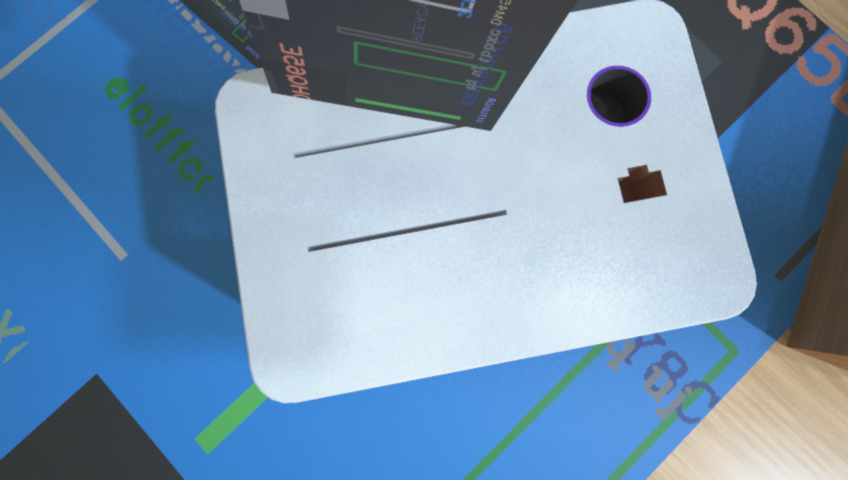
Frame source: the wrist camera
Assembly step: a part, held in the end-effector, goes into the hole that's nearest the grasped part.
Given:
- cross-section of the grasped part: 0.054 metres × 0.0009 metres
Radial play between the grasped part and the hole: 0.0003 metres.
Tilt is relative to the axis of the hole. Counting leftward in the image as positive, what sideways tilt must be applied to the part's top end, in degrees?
10.8°
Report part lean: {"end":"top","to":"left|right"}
{"end":"top","to":"right"}
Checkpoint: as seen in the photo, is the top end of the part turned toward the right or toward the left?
right
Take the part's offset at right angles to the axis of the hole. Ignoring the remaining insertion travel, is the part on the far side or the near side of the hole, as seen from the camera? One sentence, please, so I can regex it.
It is on the far side.
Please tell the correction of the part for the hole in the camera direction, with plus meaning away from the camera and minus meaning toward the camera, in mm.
-2 mm
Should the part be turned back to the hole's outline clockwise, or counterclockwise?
counterclockwise
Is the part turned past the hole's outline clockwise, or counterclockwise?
clockwise
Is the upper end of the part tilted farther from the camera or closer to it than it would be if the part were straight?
farther
